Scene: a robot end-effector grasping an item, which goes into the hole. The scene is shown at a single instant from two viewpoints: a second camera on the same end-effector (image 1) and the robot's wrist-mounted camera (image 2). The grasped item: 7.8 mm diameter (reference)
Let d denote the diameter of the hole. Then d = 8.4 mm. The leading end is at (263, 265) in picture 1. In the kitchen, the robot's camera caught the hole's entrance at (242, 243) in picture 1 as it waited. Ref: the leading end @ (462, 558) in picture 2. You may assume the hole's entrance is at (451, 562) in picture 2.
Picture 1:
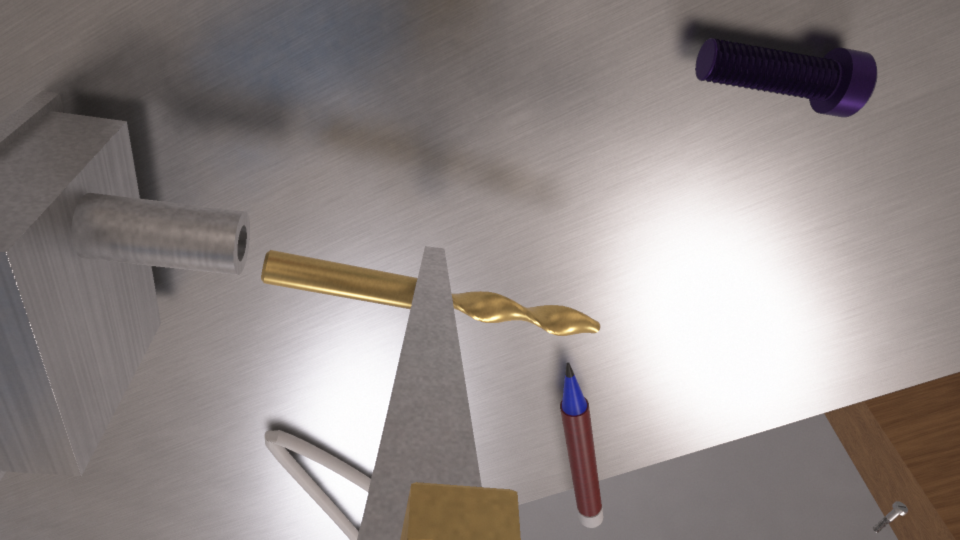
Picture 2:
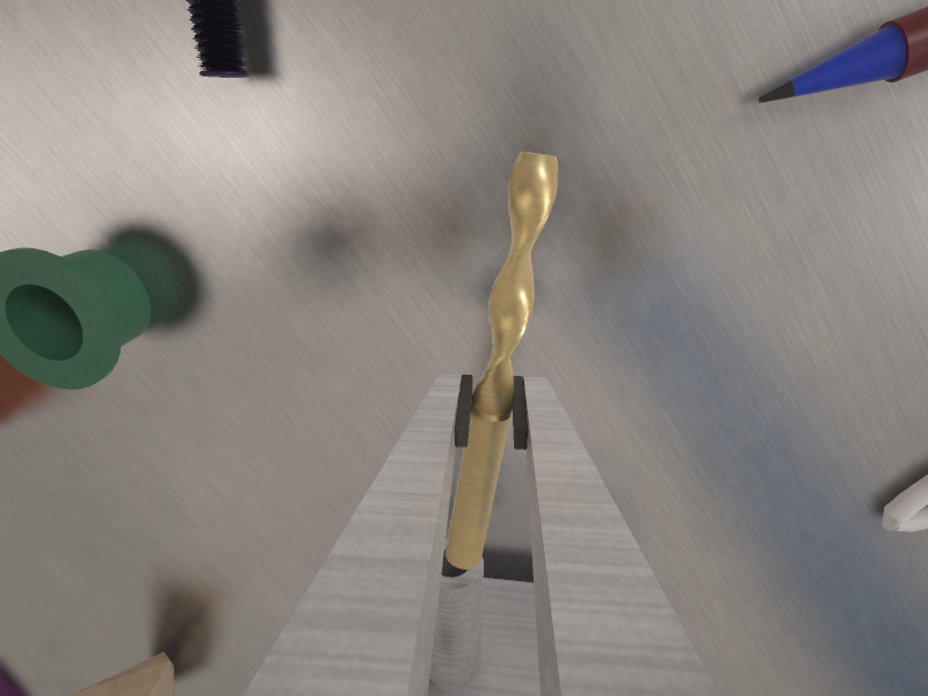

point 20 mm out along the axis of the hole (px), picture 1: (331, 253)
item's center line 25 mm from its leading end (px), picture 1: (372, 286)
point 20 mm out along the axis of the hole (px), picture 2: (450, 492)
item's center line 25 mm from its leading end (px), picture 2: (480, 461)
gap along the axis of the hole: 5.5 mm
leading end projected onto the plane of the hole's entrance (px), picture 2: (462, 576)
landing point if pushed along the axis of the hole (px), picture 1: (238, 263)
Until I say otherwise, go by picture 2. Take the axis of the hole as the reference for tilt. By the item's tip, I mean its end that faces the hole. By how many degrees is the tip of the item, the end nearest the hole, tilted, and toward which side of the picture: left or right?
8° to the left
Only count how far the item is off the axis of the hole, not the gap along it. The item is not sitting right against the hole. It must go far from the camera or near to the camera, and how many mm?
Far from the camera, by 4.0 mm.
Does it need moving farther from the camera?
Yes.
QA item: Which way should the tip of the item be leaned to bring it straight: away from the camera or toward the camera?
The tip should be leaned 2° away from the camera.
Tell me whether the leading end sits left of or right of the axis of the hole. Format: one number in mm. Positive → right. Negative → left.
2.5
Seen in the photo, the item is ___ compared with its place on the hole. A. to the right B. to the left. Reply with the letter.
A
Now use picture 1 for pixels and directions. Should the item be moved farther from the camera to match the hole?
Yes
